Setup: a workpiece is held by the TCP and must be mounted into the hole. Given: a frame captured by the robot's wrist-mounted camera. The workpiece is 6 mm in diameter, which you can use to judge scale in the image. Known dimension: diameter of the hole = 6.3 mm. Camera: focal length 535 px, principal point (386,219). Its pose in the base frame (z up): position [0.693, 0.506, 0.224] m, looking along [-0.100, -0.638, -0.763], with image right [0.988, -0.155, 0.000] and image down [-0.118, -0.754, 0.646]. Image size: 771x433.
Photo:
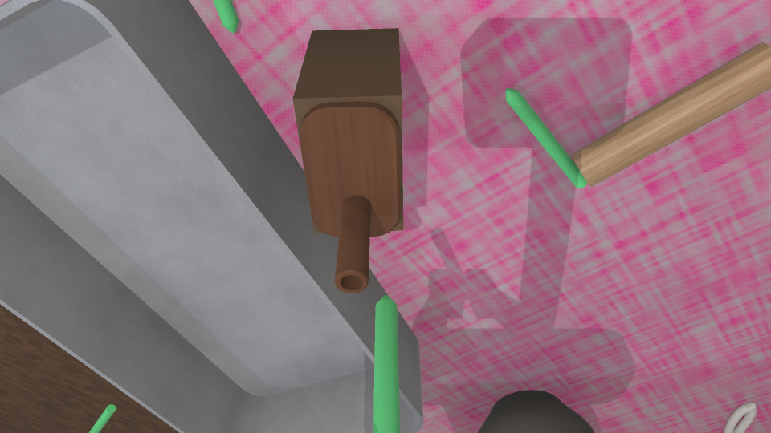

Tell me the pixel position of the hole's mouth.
(351,282)

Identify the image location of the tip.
(386,296)

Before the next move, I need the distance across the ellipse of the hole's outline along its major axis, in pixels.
22 px

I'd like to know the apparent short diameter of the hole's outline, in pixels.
15 px

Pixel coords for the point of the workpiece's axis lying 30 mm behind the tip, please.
(386,392)

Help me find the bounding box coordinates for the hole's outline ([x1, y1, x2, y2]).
[340, 275, 362, 290]

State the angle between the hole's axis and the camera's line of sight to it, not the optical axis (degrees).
47.1 degrees

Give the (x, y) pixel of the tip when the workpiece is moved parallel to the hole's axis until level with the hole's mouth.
(386,286)

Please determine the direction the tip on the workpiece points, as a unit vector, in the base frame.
[0.00, 0.00, -1.00]

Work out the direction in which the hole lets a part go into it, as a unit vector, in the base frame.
[0.00, 0.00, -1.00]

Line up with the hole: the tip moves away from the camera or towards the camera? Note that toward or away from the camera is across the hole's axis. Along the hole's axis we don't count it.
Towards

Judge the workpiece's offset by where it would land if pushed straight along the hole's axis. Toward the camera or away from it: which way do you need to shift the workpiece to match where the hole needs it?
Toward

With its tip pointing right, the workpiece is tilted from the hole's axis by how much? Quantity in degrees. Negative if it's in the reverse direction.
-0.2

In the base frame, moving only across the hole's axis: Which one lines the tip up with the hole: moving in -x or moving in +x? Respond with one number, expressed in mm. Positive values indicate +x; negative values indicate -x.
-9.5

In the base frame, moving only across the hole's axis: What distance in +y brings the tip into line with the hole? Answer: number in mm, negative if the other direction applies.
3.2

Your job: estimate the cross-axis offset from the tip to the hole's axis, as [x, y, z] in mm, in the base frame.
[-9.5, 3.2, 0.0]
